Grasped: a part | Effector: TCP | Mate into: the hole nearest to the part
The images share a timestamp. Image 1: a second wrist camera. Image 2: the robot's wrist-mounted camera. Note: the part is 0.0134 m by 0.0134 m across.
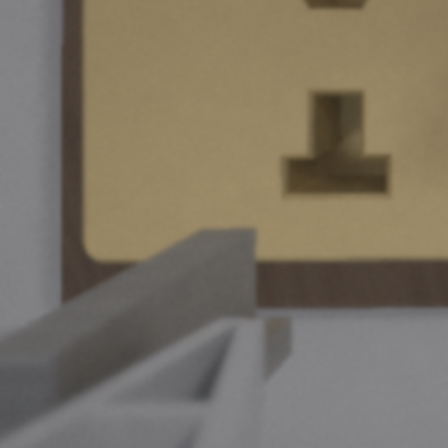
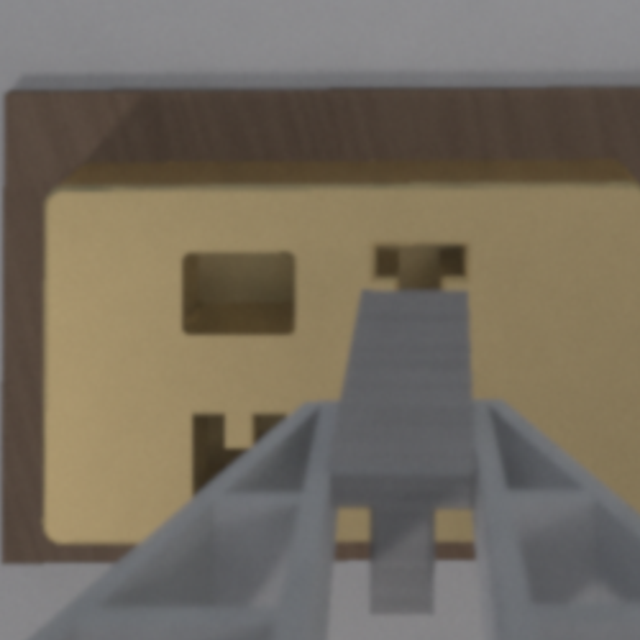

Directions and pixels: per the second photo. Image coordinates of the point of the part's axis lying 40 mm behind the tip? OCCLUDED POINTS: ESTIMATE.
[402, 521]
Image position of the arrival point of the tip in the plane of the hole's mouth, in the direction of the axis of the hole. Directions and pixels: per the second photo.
[412, 239]
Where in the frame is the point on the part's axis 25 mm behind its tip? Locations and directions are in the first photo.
[127, 367]
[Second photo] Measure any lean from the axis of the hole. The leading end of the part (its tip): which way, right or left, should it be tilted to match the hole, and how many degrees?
Left, 2°
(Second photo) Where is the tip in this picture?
[415, 341]
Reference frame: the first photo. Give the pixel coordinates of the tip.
[230, 290]
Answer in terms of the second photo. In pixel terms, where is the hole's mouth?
[420, 292]
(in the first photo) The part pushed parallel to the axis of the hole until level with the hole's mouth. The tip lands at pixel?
[344, 201]
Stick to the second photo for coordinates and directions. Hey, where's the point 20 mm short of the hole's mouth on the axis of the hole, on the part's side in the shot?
[422, 338]
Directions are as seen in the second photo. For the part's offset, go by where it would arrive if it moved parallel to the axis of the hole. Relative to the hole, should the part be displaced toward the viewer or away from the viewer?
Away from the viewer
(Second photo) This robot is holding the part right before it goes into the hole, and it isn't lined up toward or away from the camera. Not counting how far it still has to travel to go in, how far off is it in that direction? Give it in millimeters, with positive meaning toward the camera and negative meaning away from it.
+8 mm
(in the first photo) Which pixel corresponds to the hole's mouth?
[336, 144]
